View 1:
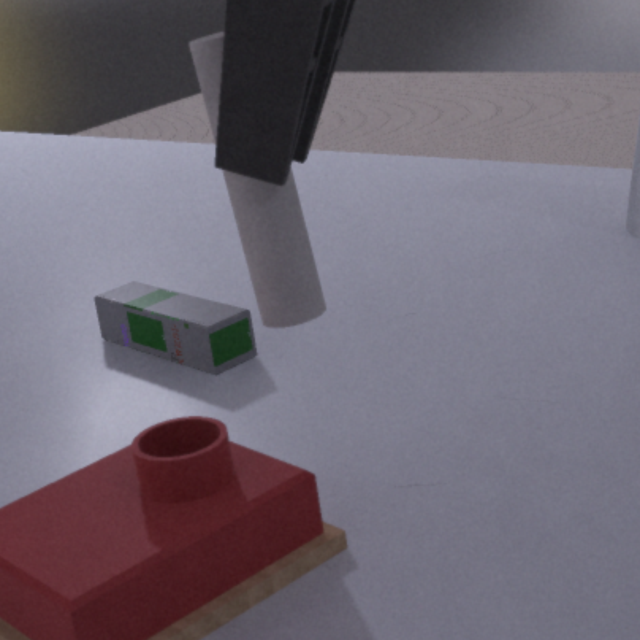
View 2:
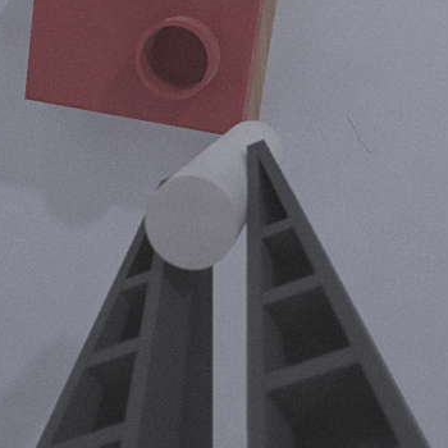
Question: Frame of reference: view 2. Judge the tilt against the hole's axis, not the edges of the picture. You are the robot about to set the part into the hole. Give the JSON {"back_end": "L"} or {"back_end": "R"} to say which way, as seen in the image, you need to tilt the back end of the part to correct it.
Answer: {"back_end": "R"}
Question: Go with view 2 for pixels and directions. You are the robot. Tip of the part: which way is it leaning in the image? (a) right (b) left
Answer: a
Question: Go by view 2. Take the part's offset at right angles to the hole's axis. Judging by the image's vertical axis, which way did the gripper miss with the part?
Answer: Down
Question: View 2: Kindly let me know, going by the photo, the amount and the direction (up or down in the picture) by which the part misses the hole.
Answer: Down, 16.7 mm
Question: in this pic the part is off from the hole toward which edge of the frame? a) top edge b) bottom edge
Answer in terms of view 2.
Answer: b
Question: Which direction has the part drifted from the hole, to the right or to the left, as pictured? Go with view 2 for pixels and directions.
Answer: It has drifted to the right.
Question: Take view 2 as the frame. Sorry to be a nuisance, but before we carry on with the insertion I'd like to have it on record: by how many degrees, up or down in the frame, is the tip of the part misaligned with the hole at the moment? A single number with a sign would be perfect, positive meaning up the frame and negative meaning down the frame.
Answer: -6°
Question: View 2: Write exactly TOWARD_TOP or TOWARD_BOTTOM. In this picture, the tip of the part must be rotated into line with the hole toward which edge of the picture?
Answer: TOWARD_TOP
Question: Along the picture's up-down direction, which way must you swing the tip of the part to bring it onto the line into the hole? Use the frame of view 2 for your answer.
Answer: Upward
